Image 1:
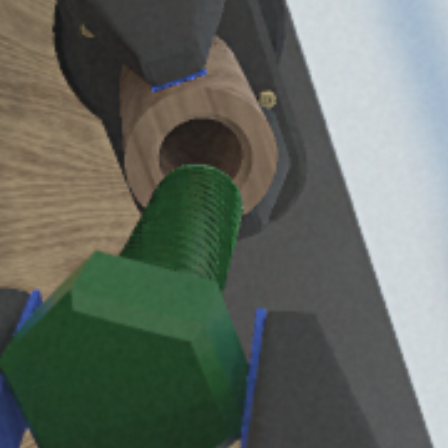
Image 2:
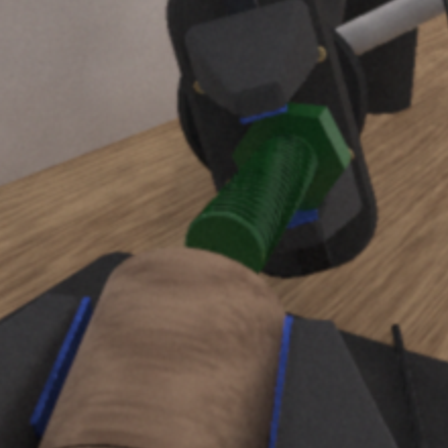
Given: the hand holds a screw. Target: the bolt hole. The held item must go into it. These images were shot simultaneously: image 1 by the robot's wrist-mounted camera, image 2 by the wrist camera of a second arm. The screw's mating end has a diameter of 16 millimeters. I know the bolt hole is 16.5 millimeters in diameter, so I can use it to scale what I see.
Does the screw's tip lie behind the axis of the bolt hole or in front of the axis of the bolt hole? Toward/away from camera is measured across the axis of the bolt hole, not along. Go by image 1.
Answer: in front

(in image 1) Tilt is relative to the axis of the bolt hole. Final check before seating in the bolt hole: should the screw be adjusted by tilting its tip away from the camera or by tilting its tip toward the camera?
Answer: It should be adjusted by tilting its tip 8° toward the camera.

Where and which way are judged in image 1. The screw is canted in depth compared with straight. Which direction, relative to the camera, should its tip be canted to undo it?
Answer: Toward the camera

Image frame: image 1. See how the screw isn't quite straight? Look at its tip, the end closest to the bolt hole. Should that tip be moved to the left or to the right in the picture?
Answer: Left

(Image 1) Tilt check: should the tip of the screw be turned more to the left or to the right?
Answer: left
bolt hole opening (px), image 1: (201, 161)
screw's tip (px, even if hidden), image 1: (199, 204)
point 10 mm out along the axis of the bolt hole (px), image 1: (207, 182)
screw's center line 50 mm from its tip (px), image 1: (138, 352)
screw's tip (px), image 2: (222, 251)
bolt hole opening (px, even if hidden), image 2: (193, 318)
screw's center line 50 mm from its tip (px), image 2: (287, 163)
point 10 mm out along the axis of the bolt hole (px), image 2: (204, 278)
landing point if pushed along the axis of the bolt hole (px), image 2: (203, 329)
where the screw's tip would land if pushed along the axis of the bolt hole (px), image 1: (187, 158)
